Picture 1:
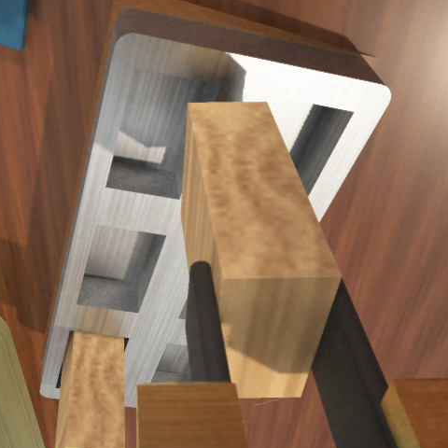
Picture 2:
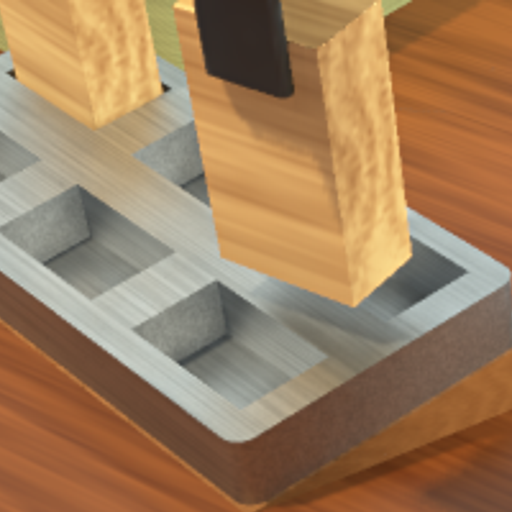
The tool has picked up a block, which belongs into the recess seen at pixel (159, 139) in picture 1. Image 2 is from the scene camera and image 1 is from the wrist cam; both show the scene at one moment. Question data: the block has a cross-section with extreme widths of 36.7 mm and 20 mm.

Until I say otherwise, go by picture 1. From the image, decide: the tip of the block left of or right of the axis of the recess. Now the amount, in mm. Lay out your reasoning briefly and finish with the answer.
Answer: Leading end at (220, 161), recess at (159, 139)
Gap along the axis ≈ 10.9 mm
Pushed straight in, it lands at (214, 140)
Its miss has a component of 54.8 px right
Scale that way ≈ 3.5 px/mm
Offset = 54.8 / 3.5 = 15.7 mm
=> right, 15.7 mm

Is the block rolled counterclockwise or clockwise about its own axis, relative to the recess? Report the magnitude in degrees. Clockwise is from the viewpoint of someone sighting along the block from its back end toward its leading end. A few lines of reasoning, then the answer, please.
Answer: Across its leading end, its midline runs from (183, 162) to (257, 161)
Matched to the recess, that would run from (185, 155) to (254, 167)
So it's rolled about 13° counterclockwise
=> counterclockwise, 13 degrees

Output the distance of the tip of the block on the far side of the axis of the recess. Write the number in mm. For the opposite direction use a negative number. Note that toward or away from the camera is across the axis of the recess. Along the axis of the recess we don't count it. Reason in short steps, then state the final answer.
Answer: Picture 1: leading end at (220, 161), recess at (159, 139)
Picture 2: leading end at (315, 257), recess at (368, 259)
Let g be the gap along the axis, d the offset away from picture 1's camera, and s the offset to the right in picture 1
s ≈ 15.6 mm
In picture 1 it looks 7.9 mm out along the axis: 0.54 g + 0.84 d - 0.08 s = 7.9
In picture 2 it looks 2.2 mm out along the axis: 0.81 g + 0.3 d - 0.5 s = 2.2
Solving: g = 10.9 mm, d = 3.9 mm
=> 3.9

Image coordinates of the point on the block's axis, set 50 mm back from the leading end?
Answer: (255, 302)

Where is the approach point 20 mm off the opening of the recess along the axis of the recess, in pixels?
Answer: (163, 181)

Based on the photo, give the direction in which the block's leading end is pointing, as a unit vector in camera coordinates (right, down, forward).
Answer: [-0.01, -0.63, 0.77]

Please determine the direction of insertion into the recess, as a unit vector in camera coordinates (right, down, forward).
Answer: [-0.01, -0.63, 0.77]

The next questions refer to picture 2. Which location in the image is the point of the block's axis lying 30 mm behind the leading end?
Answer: (296, 136)

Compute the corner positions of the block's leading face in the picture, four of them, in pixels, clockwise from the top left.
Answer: (221, 258), (278, 209), (411, 256), (354, 308)

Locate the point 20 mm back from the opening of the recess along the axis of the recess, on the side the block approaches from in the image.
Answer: (358, 182)

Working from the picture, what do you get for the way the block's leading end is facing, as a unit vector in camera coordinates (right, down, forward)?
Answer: [0.15, 0.67, 0.73]

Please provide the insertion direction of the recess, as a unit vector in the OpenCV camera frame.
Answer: [0.15, 0.67, 0.73]

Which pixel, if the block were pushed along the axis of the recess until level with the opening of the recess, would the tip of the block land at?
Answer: (322, 298)

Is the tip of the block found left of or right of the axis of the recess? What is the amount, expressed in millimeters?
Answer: left, 11.4 mm
